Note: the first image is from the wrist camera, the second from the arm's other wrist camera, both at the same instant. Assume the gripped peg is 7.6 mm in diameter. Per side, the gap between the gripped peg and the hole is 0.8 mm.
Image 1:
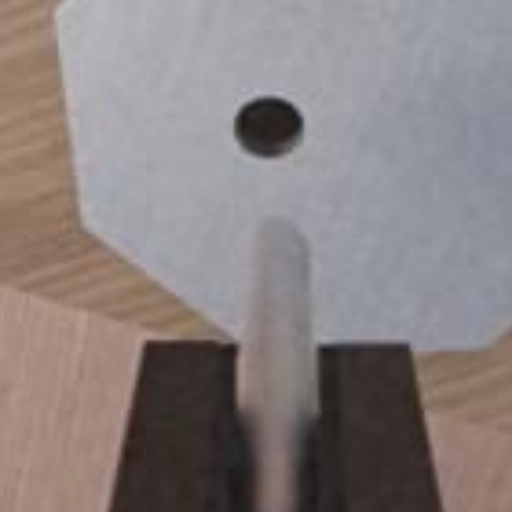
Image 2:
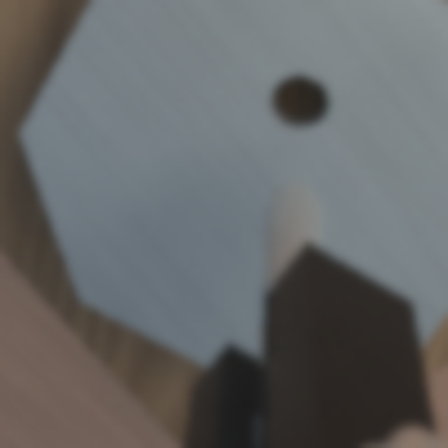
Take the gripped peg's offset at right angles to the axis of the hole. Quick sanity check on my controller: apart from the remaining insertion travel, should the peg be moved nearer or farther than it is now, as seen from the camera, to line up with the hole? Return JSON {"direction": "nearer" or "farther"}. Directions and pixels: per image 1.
{"direction": "farther"}
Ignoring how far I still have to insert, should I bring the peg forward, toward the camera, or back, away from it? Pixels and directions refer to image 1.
I should bring it back.
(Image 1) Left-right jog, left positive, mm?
2 mm
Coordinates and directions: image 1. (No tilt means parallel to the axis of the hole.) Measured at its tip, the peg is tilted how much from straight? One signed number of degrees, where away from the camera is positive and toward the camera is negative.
+4°
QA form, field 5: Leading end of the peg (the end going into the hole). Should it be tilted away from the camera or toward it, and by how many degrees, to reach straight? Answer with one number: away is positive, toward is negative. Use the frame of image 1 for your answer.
-4°
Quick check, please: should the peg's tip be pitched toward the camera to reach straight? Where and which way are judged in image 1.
Yes
